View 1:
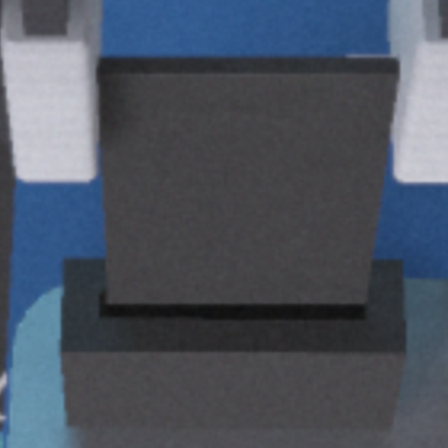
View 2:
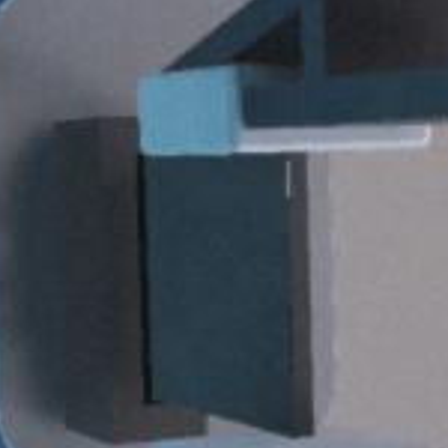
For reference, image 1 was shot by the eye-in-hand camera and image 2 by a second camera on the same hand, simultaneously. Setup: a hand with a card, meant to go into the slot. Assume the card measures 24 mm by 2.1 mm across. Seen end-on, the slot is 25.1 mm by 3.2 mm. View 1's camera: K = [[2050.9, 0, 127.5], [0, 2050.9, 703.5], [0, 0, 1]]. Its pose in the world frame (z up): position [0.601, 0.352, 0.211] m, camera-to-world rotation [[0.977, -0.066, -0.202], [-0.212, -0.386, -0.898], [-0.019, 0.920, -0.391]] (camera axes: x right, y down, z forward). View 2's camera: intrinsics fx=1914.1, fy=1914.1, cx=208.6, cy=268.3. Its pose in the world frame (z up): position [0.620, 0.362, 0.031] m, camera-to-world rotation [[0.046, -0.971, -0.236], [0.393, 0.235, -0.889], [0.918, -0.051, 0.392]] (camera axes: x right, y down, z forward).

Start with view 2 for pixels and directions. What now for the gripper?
It's lined up and straight, so guide it straight in.
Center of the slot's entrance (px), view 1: (232, 304)
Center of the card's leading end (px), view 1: (236, 295)
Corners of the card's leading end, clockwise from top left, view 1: (108, 285), (364, 286), (365, 305), (108, 304)
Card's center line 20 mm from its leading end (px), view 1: (243, 160)
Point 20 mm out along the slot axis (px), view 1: (239, 171)
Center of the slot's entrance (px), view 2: (154, 279)
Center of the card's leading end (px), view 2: (157, 276)
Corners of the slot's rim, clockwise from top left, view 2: (135, 153), (165, 152), (173, 403), (143, 406)
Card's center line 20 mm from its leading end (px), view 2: (241, 287)
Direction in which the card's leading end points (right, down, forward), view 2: [-0.40, -0.04, 0.92]
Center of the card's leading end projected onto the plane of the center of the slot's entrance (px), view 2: (153, 276)
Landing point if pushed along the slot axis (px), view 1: (235, 303)
